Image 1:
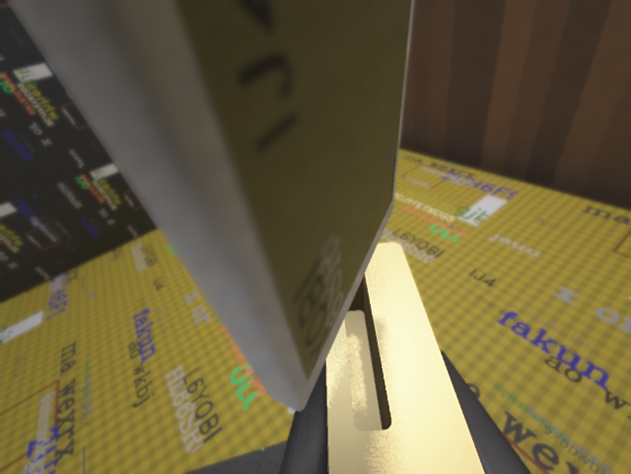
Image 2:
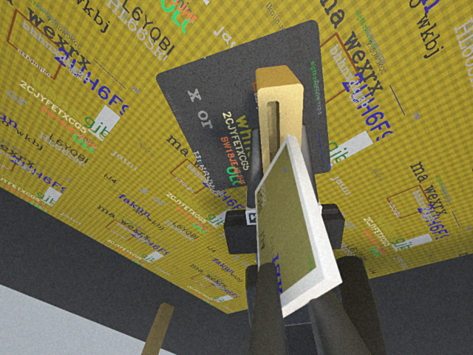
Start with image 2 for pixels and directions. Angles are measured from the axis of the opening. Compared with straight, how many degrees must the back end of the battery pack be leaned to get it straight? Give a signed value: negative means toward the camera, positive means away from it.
-7°
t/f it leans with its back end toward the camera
false
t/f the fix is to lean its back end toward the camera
true
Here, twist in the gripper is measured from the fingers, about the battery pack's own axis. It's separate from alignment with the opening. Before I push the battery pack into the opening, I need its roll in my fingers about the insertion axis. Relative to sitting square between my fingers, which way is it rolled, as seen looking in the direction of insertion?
Clockwise
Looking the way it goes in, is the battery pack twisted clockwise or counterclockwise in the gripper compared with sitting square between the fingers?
It's twisted clockwise in the gripper.
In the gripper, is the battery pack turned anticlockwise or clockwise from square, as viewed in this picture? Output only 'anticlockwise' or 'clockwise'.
clockwise
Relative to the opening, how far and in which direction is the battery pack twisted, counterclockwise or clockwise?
It's twisted 26° clockwise.
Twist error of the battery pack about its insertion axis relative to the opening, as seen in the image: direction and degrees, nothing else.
clockwise 26°
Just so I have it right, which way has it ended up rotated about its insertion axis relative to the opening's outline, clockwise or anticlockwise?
Clockwise
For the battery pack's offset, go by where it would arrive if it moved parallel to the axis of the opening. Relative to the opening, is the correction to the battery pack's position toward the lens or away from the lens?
Toward the lens
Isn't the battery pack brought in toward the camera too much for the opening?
No
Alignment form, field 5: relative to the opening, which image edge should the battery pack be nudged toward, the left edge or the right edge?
Right edge
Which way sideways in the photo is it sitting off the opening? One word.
left
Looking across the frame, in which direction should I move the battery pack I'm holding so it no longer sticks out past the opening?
To the right.
